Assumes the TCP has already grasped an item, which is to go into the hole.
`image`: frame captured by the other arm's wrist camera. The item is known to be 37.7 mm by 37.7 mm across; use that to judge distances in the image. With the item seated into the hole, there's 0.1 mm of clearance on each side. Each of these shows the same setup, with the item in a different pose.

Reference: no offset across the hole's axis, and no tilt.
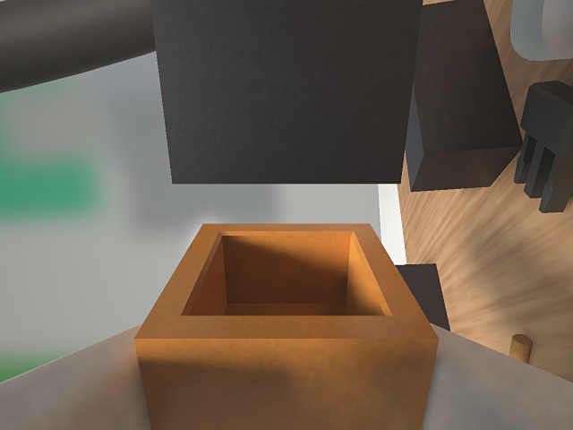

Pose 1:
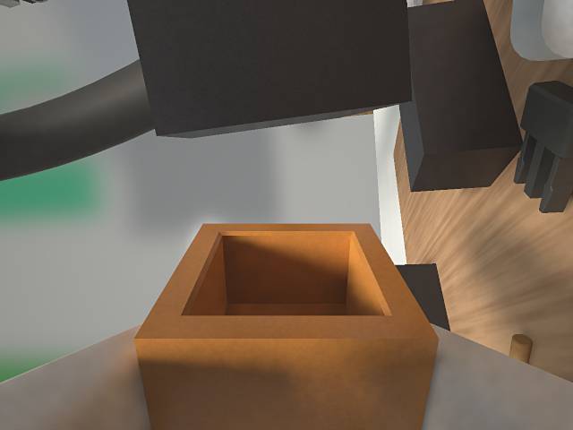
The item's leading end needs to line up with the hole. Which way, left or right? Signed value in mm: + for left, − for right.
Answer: -2.3
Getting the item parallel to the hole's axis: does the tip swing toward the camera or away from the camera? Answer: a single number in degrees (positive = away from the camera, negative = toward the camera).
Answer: 8
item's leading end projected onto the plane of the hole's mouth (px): [276, 272]

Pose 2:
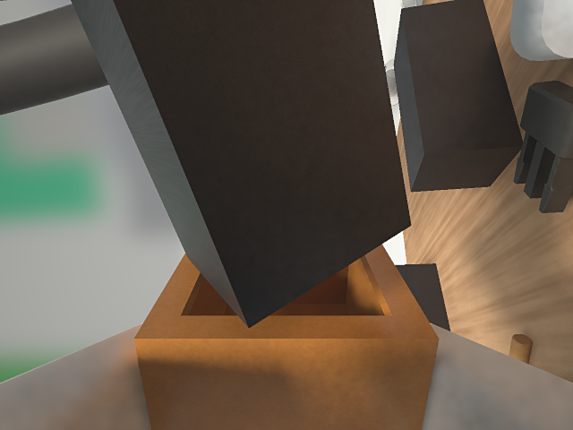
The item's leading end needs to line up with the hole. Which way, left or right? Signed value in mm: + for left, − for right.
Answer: 0.2
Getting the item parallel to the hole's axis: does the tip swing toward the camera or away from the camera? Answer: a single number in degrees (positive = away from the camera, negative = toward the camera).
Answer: -1
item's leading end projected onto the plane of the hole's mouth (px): [287, 271]

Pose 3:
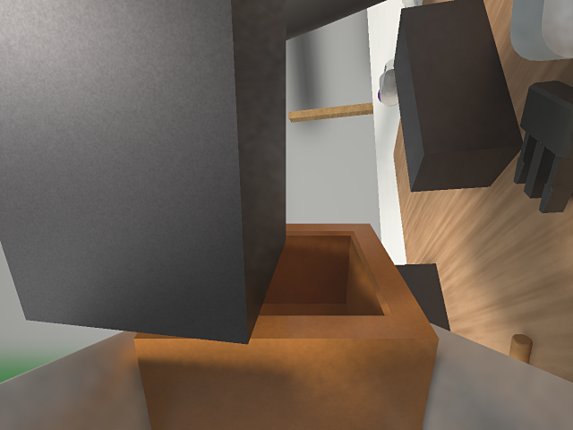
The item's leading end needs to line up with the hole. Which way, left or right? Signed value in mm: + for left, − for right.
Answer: -23.0
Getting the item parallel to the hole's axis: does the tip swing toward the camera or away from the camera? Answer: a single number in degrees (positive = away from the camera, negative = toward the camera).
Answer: 0
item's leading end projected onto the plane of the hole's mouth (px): [185, 289]

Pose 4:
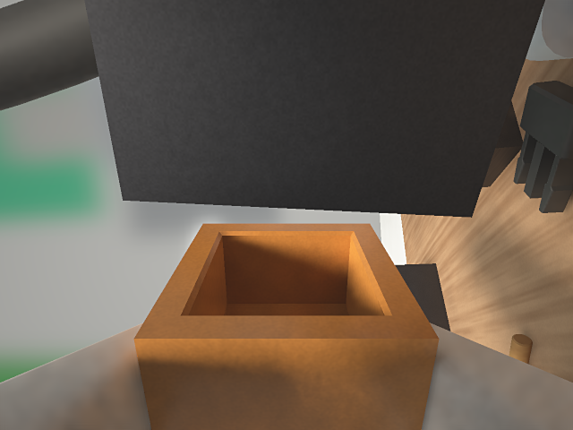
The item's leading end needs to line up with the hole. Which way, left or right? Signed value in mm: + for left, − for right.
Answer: 1.8
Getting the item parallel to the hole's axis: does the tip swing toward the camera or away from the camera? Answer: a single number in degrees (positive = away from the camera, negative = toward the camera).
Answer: -7
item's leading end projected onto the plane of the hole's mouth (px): [294, 316]

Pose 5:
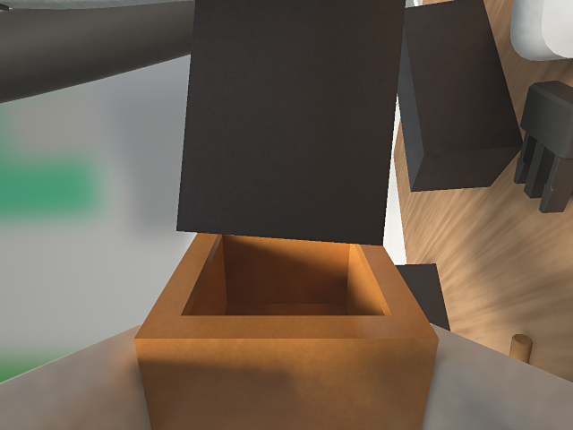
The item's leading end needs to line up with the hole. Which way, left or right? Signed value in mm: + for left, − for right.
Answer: -3.7
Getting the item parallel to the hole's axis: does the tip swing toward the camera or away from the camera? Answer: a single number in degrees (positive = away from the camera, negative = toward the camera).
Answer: 20
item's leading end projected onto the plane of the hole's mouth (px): [271, 264]

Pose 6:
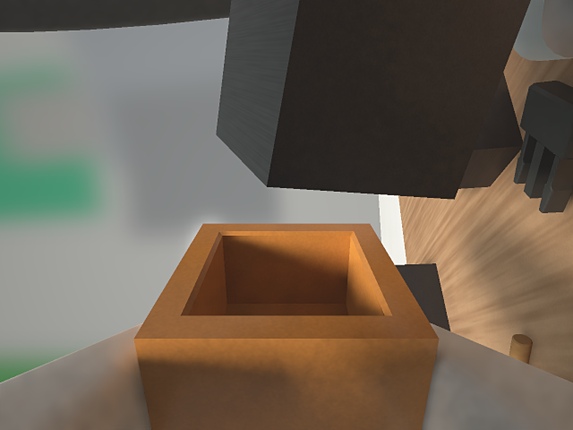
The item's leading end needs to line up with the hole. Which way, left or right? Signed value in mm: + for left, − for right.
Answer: 7.6
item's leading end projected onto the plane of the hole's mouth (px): [317, 268]

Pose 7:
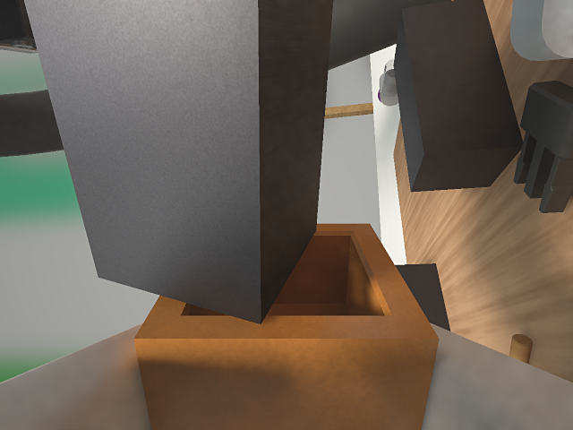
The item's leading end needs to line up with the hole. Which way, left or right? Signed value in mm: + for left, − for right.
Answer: -15.7
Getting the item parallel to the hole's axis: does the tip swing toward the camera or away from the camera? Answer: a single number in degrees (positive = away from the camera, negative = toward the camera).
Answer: -6
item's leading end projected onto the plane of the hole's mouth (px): [221, 261]
